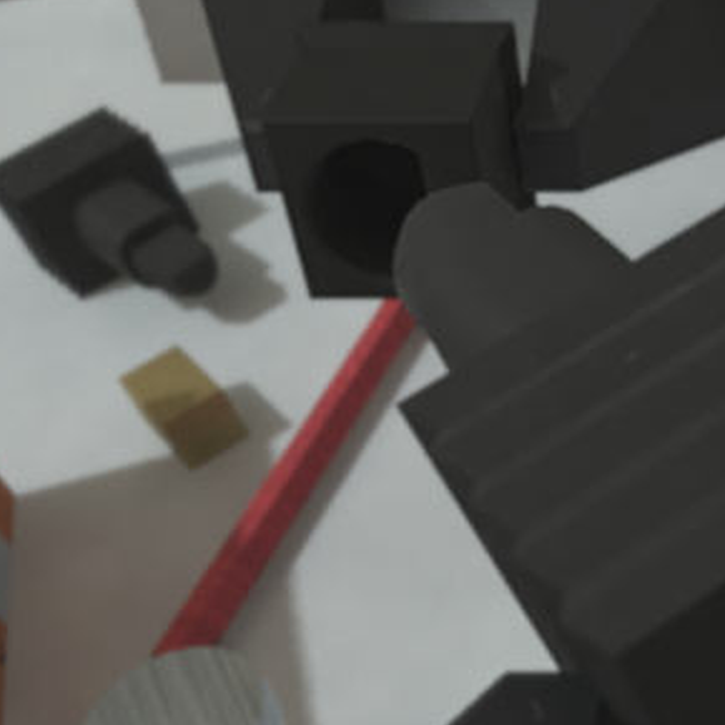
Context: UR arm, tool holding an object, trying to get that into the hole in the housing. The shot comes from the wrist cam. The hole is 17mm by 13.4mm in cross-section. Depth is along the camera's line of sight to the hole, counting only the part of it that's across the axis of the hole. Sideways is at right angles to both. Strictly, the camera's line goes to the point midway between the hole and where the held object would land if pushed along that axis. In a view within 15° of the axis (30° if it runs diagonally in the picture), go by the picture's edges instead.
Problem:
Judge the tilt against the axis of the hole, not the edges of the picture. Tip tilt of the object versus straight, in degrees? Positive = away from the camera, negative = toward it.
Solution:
+18°
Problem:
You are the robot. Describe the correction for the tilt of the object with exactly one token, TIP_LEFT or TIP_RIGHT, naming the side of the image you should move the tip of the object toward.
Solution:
TIP_RIGHT
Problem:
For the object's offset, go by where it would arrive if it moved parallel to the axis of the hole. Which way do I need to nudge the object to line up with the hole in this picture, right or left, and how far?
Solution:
Left, 7.4 mm
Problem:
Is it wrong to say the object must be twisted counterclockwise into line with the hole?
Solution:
Yes
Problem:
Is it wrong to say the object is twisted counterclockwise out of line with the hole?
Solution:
No
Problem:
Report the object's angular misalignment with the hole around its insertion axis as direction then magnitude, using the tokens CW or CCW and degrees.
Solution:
CCW 15
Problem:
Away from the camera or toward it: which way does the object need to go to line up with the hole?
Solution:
away
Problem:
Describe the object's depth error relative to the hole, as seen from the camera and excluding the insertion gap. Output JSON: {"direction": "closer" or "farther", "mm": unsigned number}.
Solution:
{"direction": "closer", "mm": 5.6}
